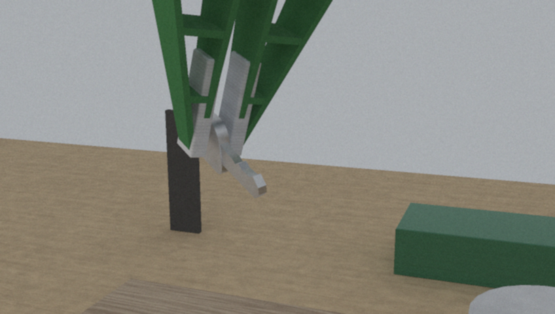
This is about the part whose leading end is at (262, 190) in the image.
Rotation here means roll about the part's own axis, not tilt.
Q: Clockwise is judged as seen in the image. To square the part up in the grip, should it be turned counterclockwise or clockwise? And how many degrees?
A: 19° clockwise
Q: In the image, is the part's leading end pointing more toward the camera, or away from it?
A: Toward
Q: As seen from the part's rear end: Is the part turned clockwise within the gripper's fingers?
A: Yes
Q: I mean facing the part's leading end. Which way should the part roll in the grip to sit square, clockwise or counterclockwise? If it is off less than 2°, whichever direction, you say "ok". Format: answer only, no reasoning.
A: Clockwise
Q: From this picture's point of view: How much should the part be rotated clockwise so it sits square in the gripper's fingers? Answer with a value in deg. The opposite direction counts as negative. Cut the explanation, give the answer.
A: 19
